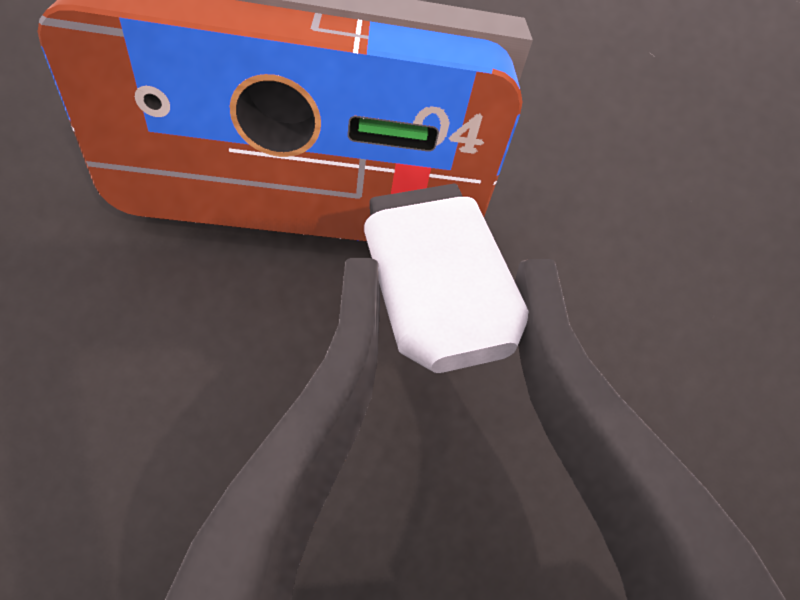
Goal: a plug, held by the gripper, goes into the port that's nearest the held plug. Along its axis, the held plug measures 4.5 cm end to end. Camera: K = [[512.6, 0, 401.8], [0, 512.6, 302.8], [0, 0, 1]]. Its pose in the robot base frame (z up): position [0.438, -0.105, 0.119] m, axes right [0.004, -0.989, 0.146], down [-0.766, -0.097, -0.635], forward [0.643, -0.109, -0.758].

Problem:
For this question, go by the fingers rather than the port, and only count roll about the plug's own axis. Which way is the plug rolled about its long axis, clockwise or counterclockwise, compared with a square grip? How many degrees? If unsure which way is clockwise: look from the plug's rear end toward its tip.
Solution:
Clockwise, 1°
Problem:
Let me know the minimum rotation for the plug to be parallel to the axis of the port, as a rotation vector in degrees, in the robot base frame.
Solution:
[0, 2, -15]
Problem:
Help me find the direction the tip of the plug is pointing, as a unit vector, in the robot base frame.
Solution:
[0.97, 0.26, 0.04]
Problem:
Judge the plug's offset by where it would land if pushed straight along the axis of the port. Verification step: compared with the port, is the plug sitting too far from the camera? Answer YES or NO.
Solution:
YES
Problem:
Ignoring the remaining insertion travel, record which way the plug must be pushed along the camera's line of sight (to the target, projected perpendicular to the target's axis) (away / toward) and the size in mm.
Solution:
Toward, 6.9 mm
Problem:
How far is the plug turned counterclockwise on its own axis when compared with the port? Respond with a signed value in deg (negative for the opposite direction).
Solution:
+9
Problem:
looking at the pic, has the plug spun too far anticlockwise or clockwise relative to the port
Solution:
anticlockwise
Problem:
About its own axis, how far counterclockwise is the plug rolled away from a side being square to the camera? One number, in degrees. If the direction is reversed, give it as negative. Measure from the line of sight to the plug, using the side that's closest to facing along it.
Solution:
-17
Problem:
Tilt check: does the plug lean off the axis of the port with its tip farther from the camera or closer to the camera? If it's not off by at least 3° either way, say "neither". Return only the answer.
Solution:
Closer
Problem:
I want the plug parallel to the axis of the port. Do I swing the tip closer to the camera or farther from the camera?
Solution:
Farther
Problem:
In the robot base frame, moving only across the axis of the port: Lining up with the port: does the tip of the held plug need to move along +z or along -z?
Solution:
+z
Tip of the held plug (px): (413, 199)
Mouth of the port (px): (393, 134)
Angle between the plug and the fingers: 15°
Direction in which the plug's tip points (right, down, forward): [-0.25, -0.79, 0.56]
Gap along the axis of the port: 17.4 mm
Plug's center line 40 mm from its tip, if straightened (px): (415, 332)
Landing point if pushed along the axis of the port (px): (413, 157)
